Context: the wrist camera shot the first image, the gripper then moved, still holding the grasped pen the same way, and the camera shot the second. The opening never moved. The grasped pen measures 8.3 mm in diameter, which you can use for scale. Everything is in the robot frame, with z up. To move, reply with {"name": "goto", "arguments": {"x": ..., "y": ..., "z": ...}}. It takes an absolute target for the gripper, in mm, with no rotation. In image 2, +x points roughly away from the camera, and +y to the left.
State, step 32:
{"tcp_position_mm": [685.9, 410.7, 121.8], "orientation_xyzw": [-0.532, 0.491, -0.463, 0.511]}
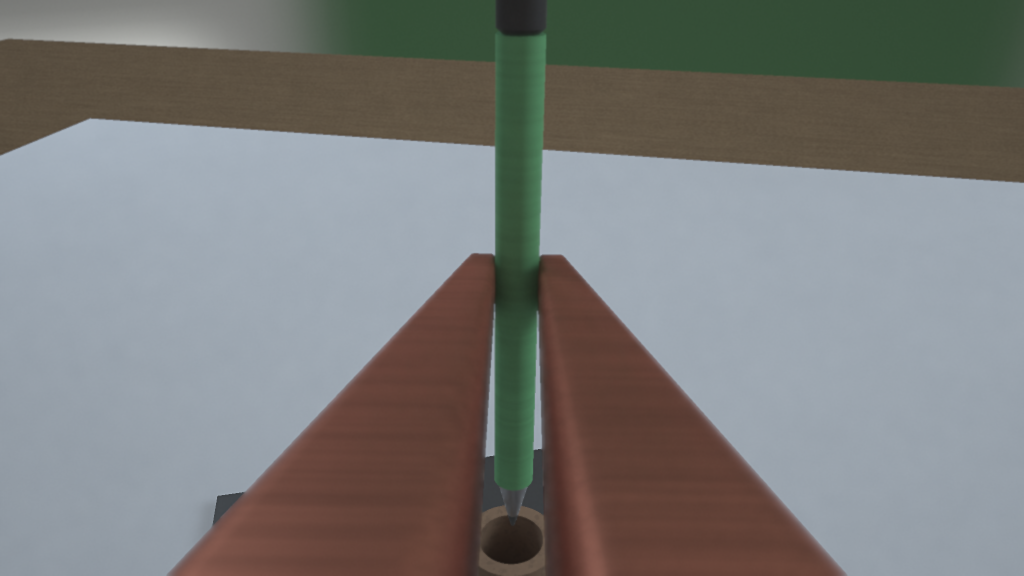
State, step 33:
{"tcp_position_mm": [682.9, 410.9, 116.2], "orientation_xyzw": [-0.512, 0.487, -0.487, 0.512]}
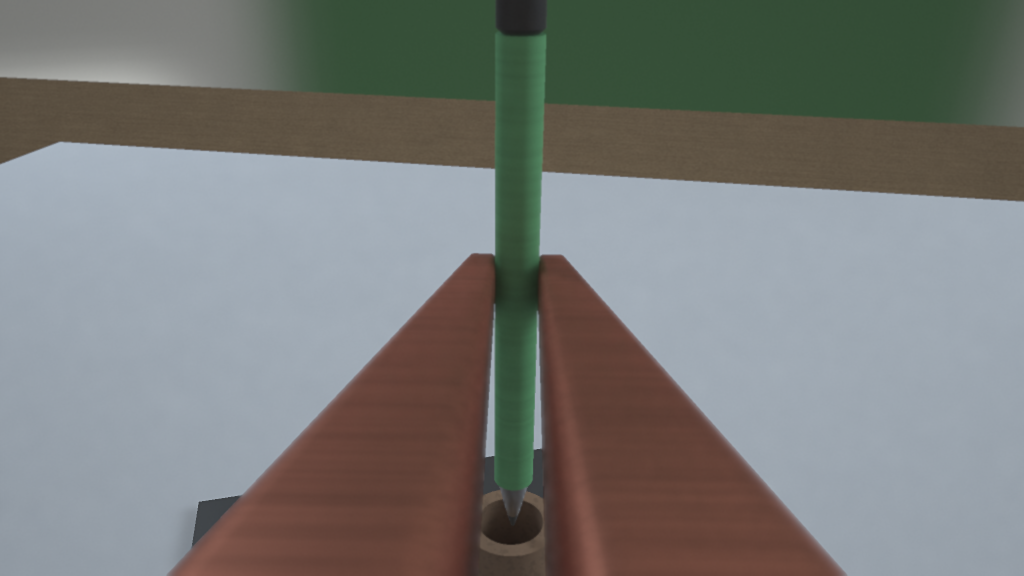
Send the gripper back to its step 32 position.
{"name": "goto", "arguments": {"x": 685.9, "y": 410.7, "z": 121.8}}

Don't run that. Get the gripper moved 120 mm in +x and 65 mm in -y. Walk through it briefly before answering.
Now at [682.9, 410.9, 116.2]
Move by [120.0, -65.0, 0.0]
x: 682.9 + 120.0 = 802.9
y: 410.9 - 65.0 = 345.9
z: 116.2 + 0.0 = 116.2
Answer: {"name": "goto", "arguments": {"x": 802.9, "y": 345.9, "z": 116.2}}

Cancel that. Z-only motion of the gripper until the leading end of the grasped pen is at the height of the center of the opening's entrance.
{"name": "goto", "arguments": {"x": 682.9, "y": 410.9, "z": 115.0}}
